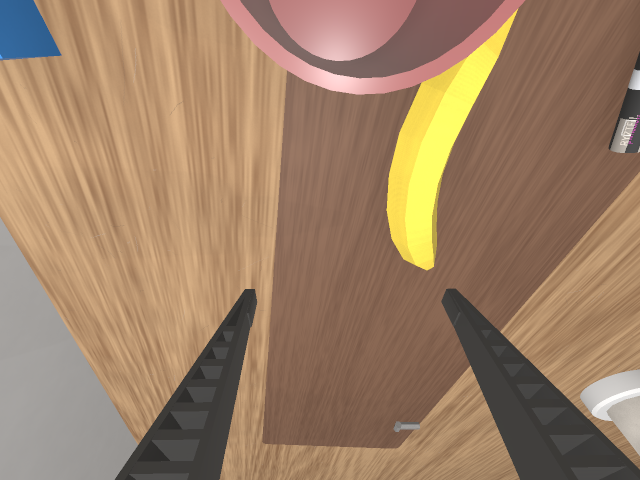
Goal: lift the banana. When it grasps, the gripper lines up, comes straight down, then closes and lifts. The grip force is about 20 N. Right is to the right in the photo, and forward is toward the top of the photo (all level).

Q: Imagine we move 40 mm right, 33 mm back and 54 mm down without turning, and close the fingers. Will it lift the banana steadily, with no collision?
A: No.

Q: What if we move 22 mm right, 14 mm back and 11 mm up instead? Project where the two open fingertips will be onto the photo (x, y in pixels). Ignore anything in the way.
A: [301, 331] and [489, 331]

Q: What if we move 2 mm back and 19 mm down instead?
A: [262, 272] and [429, 272]
